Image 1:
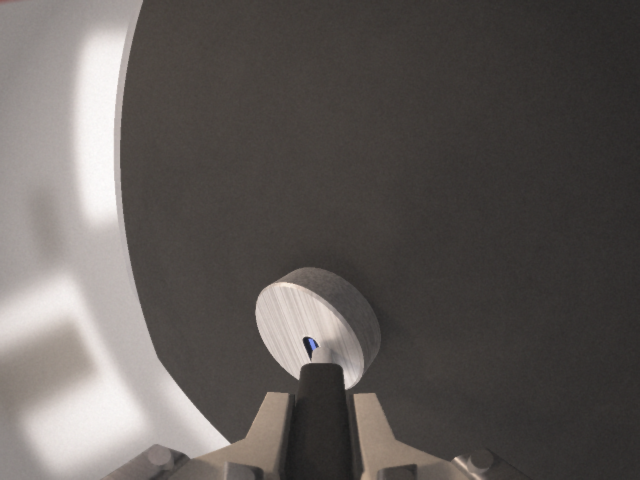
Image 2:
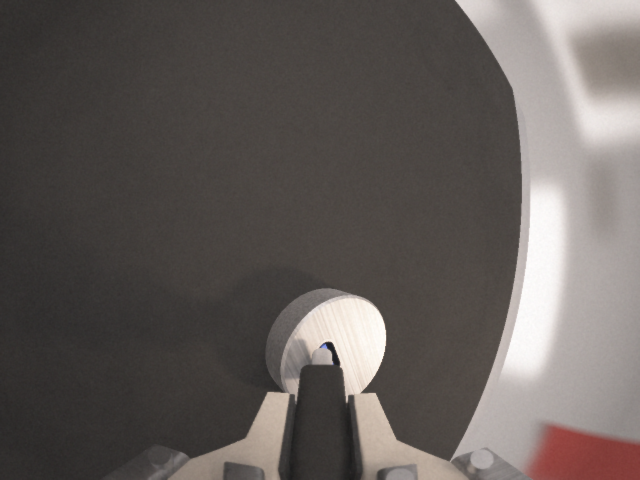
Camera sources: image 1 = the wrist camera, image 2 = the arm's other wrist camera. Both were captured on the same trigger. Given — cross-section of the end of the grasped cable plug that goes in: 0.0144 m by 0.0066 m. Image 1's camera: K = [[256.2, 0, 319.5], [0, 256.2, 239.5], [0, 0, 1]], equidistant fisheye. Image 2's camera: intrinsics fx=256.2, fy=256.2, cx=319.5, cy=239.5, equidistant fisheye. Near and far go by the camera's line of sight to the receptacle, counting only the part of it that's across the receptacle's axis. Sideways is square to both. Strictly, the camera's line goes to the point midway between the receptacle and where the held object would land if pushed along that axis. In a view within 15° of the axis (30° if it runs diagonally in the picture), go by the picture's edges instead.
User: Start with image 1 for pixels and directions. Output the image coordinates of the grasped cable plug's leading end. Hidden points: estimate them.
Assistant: x=321, y=363

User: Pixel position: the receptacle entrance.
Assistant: x=314, y=353

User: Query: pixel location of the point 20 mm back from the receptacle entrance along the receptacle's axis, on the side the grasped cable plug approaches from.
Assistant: x=276, y=389

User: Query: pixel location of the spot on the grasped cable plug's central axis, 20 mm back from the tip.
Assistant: x=321, y=406

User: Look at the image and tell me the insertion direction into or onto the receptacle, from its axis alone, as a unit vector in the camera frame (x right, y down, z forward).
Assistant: [0.56, -0.29, 0.78]

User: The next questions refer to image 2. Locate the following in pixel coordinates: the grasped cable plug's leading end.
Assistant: x=321, y=364

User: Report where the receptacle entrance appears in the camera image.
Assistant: x=329, y=358

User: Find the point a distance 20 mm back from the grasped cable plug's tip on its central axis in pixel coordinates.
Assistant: x=321, y=407

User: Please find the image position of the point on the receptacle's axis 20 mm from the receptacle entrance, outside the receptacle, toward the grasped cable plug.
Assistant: x=367, y=382

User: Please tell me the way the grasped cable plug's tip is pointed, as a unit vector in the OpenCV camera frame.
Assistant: [0.01, -0.19, 0.98]

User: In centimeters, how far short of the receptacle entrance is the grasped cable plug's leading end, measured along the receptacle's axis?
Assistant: 0.2 cm

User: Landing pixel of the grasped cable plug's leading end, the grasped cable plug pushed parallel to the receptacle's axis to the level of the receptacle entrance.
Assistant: x=318, y=361

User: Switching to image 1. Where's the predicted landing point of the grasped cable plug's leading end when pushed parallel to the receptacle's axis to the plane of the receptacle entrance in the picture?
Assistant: x=325, y=359

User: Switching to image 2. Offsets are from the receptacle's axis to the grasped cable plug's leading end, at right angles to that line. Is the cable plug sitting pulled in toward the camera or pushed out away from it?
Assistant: Pulled in toward the camera, 4 mm.

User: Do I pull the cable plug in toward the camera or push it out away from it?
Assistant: Push it out away from the camera, 4 mm.

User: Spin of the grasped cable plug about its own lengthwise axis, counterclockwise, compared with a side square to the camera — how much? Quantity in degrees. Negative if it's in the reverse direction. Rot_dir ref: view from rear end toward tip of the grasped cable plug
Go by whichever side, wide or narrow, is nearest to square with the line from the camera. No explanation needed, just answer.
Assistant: 0

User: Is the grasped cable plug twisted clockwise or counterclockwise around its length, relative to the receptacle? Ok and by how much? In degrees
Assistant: 19° clockwise

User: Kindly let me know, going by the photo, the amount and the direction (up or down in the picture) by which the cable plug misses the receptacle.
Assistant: Down, 3 mm

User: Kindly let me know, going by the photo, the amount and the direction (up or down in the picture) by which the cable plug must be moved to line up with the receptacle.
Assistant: Up, 3 mm

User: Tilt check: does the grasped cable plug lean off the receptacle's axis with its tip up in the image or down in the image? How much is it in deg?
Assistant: 30° up

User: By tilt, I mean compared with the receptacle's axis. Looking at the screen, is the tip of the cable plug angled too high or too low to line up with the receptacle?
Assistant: Too high

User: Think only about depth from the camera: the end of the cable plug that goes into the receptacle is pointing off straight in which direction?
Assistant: Away from the camera

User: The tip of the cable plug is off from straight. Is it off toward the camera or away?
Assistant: away

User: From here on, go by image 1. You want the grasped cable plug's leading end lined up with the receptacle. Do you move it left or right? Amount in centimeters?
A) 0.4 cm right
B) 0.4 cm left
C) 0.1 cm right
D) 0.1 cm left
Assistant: B

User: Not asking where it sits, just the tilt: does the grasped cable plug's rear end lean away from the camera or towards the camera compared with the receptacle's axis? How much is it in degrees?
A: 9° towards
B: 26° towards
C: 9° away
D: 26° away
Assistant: B

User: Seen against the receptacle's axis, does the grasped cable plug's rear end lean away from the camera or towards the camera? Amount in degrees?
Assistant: 26° towards
